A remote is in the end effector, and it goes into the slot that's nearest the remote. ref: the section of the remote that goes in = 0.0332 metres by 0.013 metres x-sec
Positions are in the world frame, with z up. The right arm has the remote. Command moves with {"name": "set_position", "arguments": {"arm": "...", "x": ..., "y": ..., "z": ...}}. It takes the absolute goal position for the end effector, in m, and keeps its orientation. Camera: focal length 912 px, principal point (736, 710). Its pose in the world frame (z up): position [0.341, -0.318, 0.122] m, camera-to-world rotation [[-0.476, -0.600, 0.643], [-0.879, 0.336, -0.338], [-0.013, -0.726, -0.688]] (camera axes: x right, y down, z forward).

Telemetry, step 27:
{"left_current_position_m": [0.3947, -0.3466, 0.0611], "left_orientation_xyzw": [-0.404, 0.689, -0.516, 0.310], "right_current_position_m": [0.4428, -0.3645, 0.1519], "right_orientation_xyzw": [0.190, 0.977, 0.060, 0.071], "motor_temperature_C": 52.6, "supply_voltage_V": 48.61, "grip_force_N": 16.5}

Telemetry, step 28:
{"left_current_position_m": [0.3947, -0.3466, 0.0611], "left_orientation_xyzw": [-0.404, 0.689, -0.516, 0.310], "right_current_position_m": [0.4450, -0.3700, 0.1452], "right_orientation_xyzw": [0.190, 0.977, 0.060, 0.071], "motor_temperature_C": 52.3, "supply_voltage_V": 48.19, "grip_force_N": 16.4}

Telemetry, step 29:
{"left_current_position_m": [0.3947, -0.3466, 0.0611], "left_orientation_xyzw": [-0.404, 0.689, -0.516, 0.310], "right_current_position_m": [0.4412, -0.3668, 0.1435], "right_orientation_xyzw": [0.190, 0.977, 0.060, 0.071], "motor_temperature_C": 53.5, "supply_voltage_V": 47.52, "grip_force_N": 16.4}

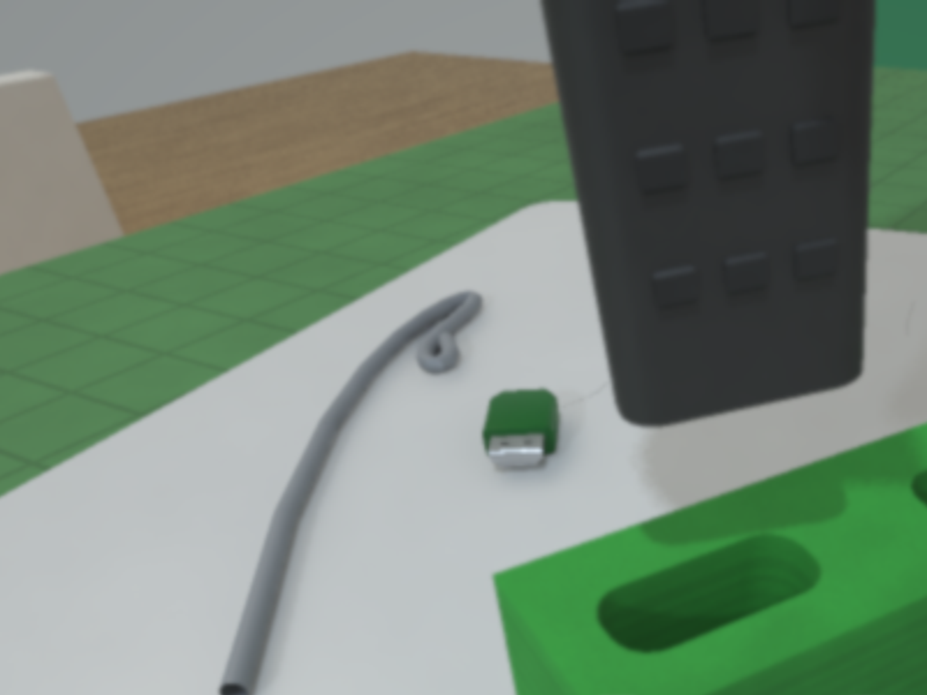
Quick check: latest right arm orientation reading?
[0.190, 0.977, 0.060, 0.071]
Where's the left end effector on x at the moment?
0.3947 m
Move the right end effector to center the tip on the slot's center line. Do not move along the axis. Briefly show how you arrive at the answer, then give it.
Now at [0.4412, -0.3668, 0.1435]
Move by [-0.0079, 0.0073, -0.0008]
x: 0.4412 - 0.0079 = 0.4333
y: -0.3668 + 0.0073 = -0.3595
z: 0.1435 - 0.0008 = 0.1427
=> {"name": "set_position", "arguments": {"arm": "right", "x": 0.4333, "y": -0.3595, "z": 0.1427}}
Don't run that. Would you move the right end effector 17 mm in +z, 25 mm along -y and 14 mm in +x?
{"name": "set_position", "arguments": {"arm": "right", "x": 0.4552, "y": -0.3918, "z": 0.1605}}
